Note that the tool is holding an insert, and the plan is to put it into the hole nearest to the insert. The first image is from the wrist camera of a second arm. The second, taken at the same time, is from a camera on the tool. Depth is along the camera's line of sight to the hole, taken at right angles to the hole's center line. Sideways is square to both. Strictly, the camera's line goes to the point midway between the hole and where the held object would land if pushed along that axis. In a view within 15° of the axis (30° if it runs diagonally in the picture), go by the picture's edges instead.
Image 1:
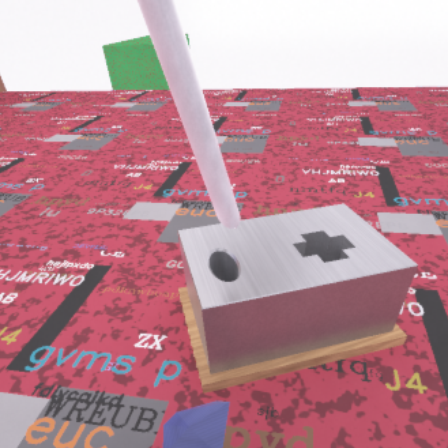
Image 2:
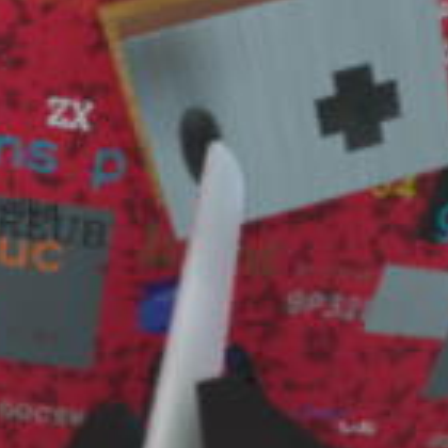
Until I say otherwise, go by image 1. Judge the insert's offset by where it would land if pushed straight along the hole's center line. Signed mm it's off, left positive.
-3 mm

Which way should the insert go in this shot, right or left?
It should go left.

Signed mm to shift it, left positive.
3 mm

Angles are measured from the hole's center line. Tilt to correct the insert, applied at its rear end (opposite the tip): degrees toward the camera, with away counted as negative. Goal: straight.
-10°

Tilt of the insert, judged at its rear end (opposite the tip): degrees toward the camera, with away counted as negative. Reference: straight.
10°

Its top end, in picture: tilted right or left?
left

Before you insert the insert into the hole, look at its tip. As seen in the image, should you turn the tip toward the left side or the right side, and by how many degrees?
The left side, 13 degrees
